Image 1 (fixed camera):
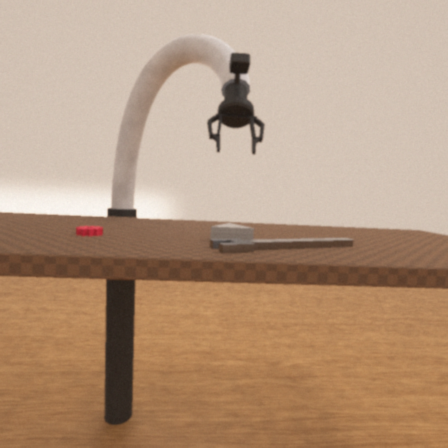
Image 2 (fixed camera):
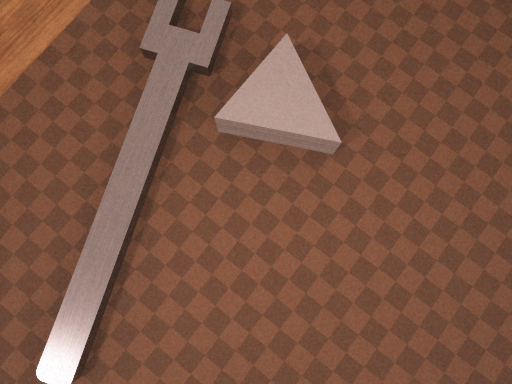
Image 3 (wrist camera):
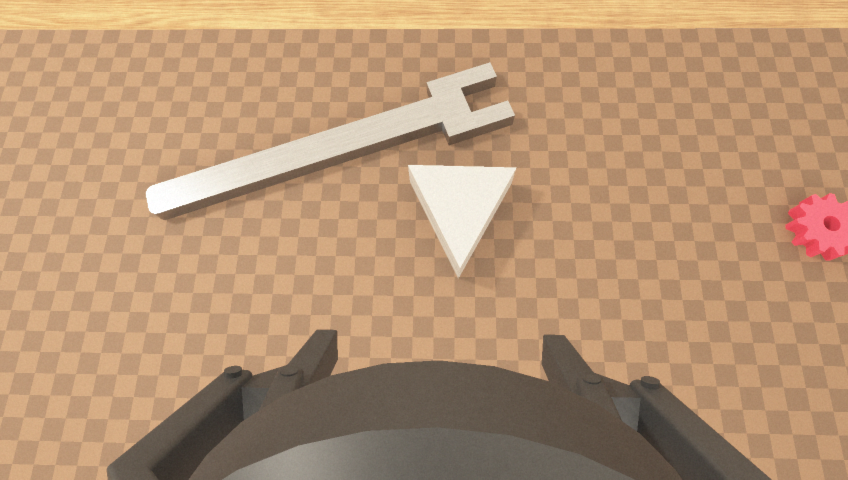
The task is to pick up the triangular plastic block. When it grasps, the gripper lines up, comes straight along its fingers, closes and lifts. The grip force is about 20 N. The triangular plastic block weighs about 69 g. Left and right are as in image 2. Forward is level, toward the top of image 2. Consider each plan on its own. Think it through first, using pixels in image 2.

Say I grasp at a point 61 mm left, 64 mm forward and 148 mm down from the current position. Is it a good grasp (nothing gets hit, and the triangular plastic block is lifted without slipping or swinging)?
Open fingertips: [284, 166] and [348, 84]
Their height above the table: 26 mm
Way in: clear.
The fingers overlap it by 5 mm from their tips.
They meet a corner or a slope.
That's too steep for friction to hold.
Answer: No

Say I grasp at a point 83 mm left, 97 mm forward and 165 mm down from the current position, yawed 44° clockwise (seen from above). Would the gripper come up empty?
Open fingertips: [230, 94] and [328, 81]
Their height above the table: 9 mm
Way in: a finger hits the triangular plastic block at [222, 108].
Answer: Yes.
